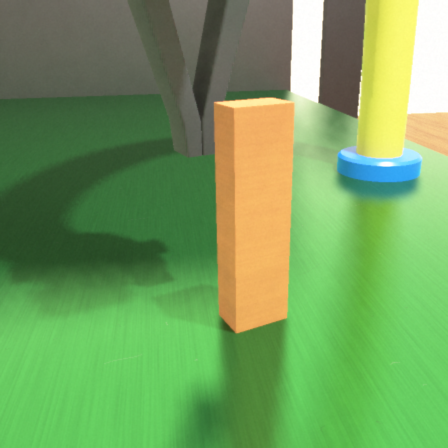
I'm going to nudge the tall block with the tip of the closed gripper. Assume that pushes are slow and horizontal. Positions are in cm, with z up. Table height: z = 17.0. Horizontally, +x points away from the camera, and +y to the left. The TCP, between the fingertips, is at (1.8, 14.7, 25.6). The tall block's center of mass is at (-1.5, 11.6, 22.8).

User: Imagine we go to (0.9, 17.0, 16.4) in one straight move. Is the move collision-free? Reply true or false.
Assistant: false
